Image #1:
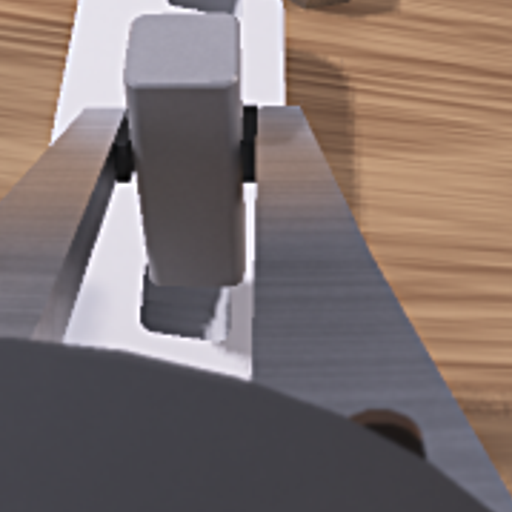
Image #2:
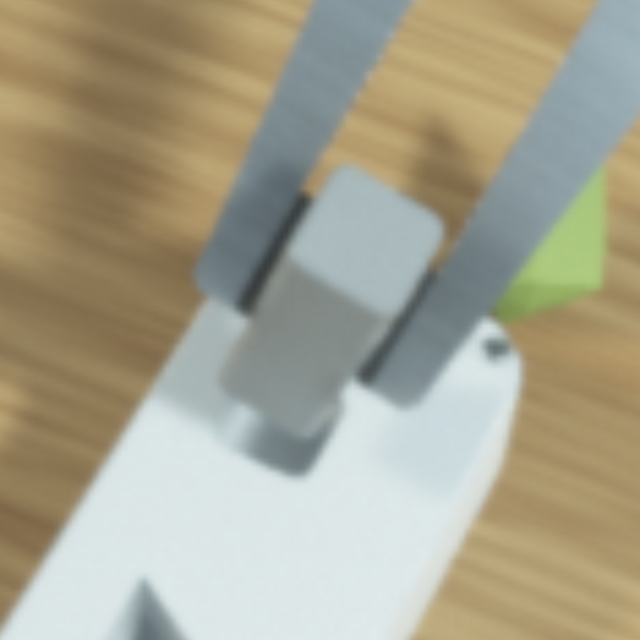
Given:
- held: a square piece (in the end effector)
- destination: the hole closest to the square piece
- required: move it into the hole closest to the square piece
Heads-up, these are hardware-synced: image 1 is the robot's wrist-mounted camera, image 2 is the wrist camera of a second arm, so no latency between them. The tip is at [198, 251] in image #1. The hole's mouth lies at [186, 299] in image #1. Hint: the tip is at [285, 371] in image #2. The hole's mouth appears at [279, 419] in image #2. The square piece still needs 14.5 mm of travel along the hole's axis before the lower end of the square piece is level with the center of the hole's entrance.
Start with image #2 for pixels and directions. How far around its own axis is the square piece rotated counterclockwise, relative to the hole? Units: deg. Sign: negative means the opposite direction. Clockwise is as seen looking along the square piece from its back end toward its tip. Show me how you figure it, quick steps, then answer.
Across its tip, its midline runs from [239, 344] to [331, 398]
Matched to the hole, that would run from [239, 344] to [331, 398]
So it's rolled about 0°
=> 0
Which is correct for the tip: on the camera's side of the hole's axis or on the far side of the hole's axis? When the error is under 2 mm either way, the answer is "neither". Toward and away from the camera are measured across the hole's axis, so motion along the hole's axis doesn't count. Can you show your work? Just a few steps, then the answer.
Image #2: tip at [285, 371], hole at [279, 419]
Image #1: tip at [198, 251], hole at [186, 299]
Let g be the gap along the axis, d the offset away from image #2's camera, and s the offset to the right in image #2
s ≈ 0.5 mm
In image #2 it looks 6.7 mm out along the axis: 0.5 g + 0.86 d = 6.7
In image #1 it looks 8.3 mm out along the axis: 0.56 g - 0.65 d - 0.51 s = 8.3
Solving: g = 14.5 mm, d = -0.7 mm
=> neither
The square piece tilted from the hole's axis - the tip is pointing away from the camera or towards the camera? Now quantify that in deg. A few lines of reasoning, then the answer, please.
Tip at [285, 371]
30 mm back along its center line: [338, 286]
If it were straight, that would be at [291, 249]
The difference has a component of 30.2 px towards the camera
At about 6.58 px/mm, that's 30.2 / 6.58 = 4.6 mm
Its back end leans asin(4.6 / 30) = 9° that way, so its tip points away from the camera
=> 9 degrees away
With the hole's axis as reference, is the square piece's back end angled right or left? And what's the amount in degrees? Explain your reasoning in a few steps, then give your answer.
Tip at [285, 371]
30 mm back along its center line: [338, 286]
If it were straight, that would be at [291, 249]
The difference has a component of 48.2 px right
At about 7.84 px/mm, that's 48.2 / 7.84 = 6.1 mm
Its back end leans asin(6.1 / 30) = 12° that way, so its tip points left
=> 12 degrees right
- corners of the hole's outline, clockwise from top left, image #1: [145, 255], [231, 269], [229, 343], [138, 330]
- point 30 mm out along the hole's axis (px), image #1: [222, 198]
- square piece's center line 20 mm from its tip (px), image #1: [192, 170]
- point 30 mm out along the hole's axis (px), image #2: [284, 306]
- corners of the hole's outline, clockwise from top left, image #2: [255, 355], [353, 399], [304, 485], [205, 439]
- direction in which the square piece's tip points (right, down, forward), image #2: [-0.27, 0.26, 0.93]
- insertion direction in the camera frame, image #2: [-0.07, 0.43, 0.90]
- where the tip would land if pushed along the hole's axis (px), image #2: [283, 424]
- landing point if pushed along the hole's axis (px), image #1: [182, 296]
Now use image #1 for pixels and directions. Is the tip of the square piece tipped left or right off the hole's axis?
right
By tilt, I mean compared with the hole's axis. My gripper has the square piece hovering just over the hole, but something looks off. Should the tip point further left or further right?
Further left.
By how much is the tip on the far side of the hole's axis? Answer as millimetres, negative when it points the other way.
+0.3
